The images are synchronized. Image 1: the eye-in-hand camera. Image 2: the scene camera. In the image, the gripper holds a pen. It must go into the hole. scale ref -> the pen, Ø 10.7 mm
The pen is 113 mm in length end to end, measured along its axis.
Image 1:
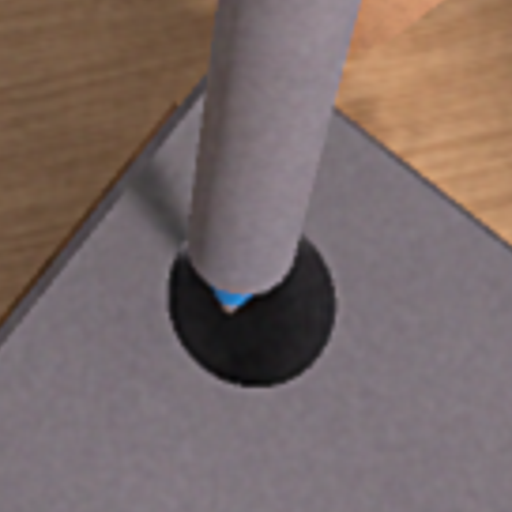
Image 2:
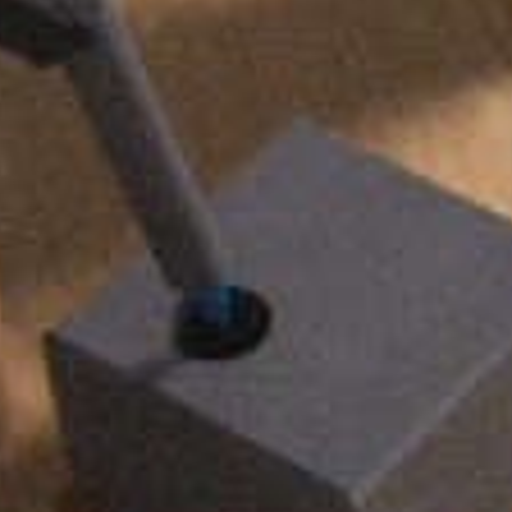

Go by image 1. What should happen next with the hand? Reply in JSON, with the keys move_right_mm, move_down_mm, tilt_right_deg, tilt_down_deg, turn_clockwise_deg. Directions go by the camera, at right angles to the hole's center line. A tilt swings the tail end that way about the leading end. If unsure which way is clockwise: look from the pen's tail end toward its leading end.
{"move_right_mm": 2.8, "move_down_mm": -1.1, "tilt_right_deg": 7, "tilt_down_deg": 9, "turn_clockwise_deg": 0}
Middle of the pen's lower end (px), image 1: [228, 306]
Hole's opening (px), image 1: [251, 298]
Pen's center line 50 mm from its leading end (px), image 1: [270, 90]
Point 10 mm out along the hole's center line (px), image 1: [272, 278]
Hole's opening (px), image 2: [219, 322]
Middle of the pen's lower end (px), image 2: [224, 329]
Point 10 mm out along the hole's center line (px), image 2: [212, 282]
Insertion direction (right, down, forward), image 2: [-0.05, 0.70, 0.71]
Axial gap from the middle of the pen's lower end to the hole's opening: 1 mm
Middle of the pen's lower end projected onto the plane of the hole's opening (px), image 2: [225, 334]
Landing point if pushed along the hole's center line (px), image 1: [226, 308]

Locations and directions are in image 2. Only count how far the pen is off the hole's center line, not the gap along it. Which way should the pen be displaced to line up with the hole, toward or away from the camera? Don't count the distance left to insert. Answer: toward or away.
away

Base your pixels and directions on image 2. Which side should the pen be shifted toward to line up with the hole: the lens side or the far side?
the far side

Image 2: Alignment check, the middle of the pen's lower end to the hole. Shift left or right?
Left
